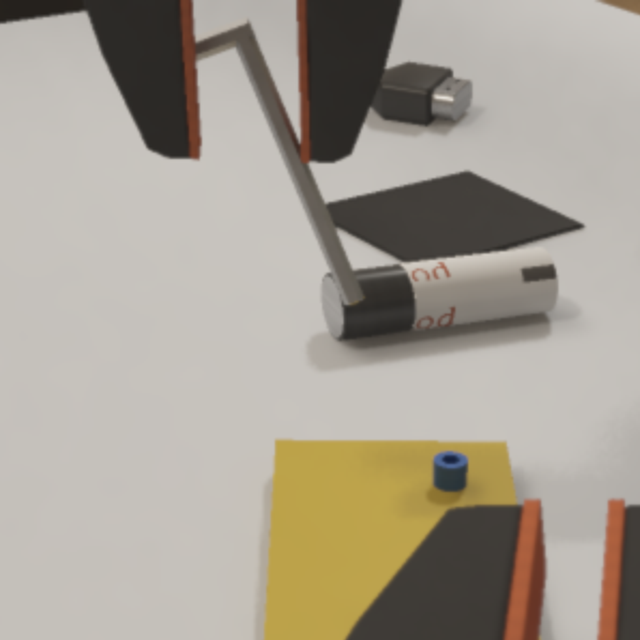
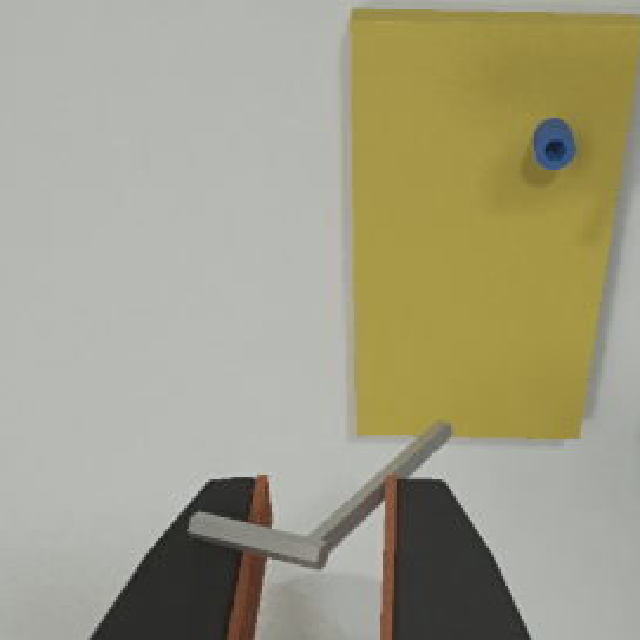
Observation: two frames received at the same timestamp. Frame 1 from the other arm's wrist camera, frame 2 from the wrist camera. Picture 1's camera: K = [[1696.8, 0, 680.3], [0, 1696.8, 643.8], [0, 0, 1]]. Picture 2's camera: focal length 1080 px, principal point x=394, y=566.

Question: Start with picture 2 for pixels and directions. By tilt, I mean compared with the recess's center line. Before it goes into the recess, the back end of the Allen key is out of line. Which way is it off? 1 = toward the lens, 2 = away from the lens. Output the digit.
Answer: 1

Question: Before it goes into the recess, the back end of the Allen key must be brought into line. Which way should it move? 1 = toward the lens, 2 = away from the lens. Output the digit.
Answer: 2

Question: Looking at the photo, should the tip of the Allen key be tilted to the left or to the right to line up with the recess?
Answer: To the left.

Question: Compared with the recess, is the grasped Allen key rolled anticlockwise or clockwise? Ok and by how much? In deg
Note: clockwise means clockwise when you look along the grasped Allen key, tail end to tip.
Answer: 1° anticlockwise

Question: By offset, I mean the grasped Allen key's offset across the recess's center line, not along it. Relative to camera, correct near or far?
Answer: Near

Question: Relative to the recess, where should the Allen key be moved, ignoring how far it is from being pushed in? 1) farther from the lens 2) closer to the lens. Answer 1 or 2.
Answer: 2
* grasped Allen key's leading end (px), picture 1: x=354, y=302
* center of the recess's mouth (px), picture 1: x=450, y=459
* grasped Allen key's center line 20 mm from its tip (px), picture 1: x=300, y=173
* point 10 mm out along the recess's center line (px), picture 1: x=451, y=408
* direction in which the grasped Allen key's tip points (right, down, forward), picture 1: [0.32, 0.86, 0.39]
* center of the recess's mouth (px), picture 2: x=555, y=150
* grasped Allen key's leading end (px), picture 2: x=443, y=429
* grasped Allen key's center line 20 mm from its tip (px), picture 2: x=385, y=482
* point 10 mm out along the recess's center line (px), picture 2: x=561, y=177
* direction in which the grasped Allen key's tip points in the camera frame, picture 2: [0.39, -0.43, 0.82]
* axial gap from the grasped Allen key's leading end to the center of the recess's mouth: 0.0396 m
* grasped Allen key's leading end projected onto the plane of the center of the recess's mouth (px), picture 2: x=439, y=290
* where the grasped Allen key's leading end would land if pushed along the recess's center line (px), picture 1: x=357, y=528

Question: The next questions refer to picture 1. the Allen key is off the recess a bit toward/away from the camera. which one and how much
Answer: toward, 23.9 mm

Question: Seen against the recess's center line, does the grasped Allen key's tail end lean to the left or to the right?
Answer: left

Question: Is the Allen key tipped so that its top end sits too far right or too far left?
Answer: left
